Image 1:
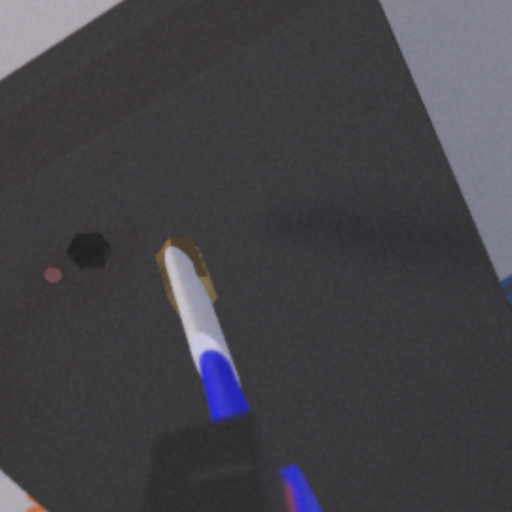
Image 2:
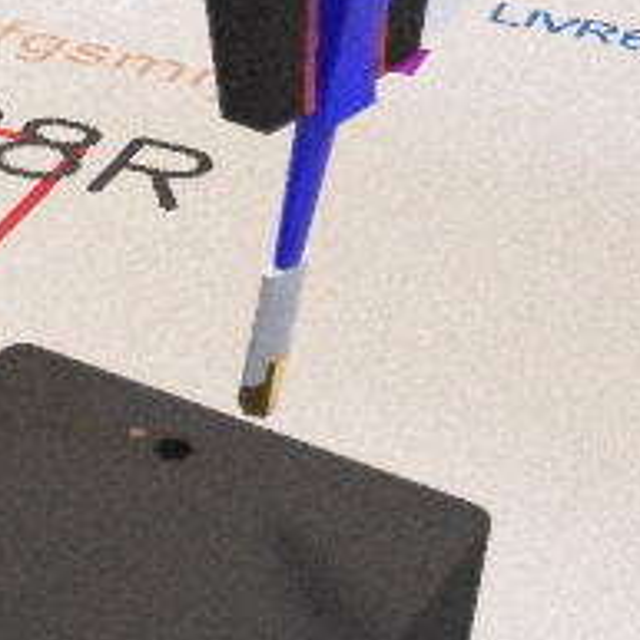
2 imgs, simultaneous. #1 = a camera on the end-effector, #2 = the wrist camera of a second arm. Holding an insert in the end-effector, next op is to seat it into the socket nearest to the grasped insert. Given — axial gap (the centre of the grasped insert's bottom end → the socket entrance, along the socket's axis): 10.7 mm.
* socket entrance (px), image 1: [90, 252]
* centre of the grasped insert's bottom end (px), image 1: [179, 255]
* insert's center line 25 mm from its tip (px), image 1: [226, 398]
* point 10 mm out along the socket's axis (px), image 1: [87, 300]
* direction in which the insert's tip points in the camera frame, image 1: [-0.21, -0.59, 0.78]
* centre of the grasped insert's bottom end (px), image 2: [256, 406]
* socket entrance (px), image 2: [173, 448]
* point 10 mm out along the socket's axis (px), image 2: [175, 382]
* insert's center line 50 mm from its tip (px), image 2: [338, 23]
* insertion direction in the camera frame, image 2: [-0.05, 0.75, 0.66]
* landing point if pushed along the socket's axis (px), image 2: [250, 478]
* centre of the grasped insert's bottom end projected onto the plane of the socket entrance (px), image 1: [175, 206]
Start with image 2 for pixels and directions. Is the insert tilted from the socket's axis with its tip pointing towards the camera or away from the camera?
away
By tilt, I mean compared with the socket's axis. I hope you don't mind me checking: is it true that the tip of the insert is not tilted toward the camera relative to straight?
Yes
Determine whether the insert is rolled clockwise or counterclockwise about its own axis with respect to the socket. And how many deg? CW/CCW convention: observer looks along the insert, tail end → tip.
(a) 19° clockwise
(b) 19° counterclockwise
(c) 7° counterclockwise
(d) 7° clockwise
d
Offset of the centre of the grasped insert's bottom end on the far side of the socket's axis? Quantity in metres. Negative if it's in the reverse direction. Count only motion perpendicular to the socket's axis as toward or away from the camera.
-0.0055
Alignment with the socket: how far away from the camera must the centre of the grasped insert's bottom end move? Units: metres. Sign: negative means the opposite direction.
0.0055
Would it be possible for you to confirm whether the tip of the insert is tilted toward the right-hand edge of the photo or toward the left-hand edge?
It is tilted toward the left-hand edge.
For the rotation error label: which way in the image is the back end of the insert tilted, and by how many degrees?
Right, 6°
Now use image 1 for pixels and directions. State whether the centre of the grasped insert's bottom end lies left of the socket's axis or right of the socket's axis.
right
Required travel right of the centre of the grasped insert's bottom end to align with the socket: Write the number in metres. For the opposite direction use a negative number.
-0.0096
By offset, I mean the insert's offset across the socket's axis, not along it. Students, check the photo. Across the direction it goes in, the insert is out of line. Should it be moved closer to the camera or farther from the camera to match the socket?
Farther
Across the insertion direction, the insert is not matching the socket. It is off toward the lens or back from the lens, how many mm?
Toward the lens, 6.1 mm.
